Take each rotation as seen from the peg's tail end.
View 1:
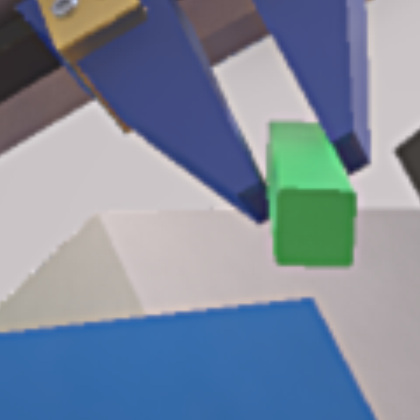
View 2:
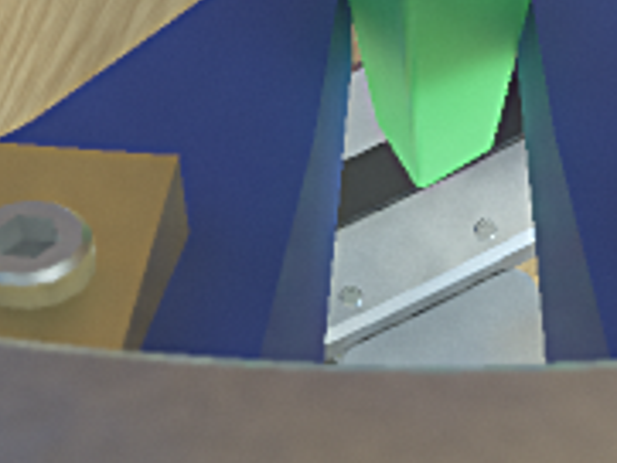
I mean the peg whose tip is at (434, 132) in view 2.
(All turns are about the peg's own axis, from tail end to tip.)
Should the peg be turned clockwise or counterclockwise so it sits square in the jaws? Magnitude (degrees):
Clockwise, 31.5°
